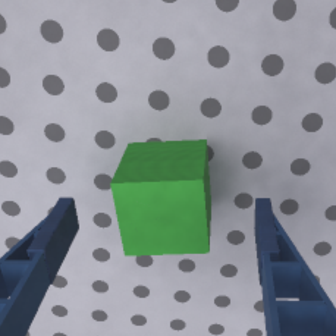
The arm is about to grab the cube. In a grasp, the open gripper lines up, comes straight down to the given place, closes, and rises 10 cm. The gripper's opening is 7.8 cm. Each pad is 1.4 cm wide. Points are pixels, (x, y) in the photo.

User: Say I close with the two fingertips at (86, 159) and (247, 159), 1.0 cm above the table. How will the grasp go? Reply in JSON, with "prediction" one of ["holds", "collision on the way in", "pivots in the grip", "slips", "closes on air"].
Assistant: {"prediction": "holds"}
